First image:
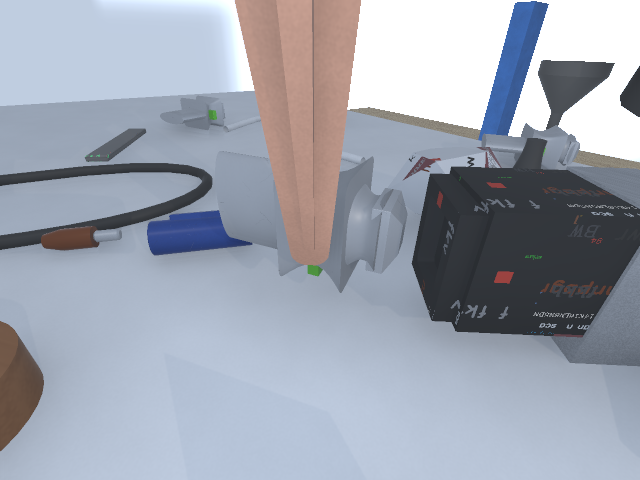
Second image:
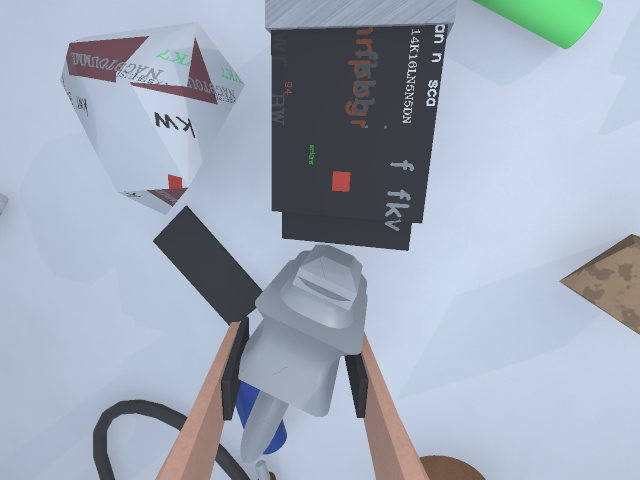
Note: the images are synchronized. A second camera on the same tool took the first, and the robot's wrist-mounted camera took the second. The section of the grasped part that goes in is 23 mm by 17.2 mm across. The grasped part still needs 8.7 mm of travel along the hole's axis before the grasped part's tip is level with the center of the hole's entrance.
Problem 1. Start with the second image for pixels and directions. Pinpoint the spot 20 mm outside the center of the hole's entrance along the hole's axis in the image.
(347,289)

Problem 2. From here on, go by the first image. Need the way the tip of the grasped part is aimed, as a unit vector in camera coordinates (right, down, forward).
[0.92, 0.22, -0.31]

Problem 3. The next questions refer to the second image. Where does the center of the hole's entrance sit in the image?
(351,227)

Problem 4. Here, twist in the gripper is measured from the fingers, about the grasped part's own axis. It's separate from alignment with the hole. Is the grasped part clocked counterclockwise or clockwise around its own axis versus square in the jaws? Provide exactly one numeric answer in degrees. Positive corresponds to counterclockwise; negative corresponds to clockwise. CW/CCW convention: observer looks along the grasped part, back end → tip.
15

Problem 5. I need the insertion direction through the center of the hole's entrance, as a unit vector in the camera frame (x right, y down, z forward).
[0.04, -0.96, -0.27]

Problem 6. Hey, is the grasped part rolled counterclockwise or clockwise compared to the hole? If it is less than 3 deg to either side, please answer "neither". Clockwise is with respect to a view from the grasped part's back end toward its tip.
neither

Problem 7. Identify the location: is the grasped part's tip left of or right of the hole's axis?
Left

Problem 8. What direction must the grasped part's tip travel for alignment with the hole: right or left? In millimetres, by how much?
Right, 3.2 mm

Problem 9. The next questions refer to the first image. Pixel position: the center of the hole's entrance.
(430,244)

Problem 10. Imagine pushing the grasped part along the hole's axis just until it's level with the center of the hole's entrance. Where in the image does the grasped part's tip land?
(429,235)

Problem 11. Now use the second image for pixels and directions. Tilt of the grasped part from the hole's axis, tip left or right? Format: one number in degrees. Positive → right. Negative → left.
20

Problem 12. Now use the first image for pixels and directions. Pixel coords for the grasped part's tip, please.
(402,234)

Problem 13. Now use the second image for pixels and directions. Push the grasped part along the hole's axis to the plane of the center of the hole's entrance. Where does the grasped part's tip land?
(340,227)

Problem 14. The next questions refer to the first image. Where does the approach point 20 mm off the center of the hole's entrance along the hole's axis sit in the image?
(368,242)

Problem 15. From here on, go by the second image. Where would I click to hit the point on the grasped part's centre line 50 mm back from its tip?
(282,378)

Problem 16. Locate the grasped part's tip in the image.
(339,255)

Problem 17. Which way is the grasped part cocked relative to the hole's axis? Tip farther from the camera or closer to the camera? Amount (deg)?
Closer, 2 deg

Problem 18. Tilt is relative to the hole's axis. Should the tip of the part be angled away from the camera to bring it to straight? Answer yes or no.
yes

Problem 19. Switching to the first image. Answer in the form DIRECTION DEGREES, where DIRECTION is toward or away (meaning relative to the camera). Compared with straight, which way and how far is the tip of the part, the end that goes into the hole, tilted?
toward 17

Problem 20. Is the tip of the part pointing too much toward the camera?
Yes
